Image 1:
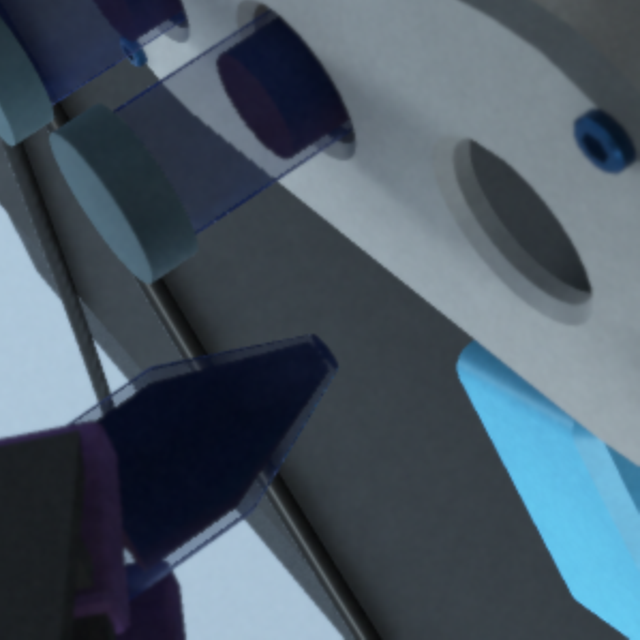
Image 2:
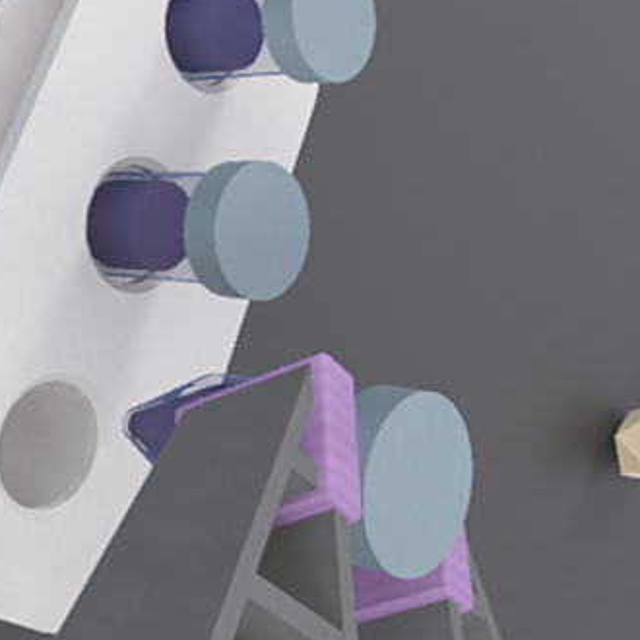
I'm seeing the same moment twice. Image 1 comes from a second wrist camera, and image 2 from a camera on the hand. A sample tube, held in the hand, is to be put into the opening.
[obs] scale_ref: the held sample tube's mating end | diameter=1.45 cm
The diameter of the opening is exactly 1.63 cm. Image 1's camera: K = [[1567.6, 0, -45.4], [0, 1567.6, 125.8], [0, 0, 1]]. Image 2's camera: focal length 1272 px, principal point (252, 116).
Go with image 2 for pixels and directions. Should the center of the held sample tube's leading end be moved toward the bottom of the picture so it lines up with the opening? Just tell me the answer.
yes

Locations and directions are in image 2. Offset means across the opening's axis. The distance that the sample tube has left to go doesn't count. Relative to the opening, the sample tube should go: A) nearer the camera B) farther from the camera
B

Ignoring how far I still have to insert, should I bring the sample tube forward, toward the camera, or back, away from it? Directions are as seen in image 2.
I should bring it back.

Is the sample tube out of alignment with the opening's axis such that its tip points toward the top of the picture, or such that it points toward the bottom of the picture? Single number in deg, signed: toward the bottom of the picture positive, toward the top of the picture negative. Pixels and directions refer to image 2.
0

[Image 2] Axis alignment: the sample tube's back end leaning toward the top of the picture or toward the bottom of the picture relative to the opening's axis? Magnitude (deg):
0°
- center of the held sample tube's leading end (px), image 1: (324, 351)
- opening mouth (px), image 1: (508, 229)
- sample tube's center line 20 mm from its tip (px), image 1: (131, 487)
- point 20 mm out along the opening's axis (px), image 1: (312, 364)
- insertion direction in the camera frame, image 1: [0.84, -0.54, 0.12]
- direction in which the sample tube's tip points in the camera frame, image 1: [0.83, -0.54, 0.12]
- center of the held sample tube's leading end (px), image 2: (133, 422)
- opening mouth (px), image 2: (55, 446)
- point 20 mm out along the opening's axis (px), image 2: (162, 472)
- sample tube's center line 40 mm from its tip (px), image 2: (409, 481)
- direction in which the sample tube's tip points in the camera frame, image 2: [-0.72, 0.03, 0.69]
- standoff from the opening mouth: 17.1 mm
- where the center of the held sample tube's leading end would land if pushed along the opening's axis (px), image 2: (43, 404)
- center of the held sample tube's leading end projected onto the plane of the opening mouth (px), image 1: (485, 241)
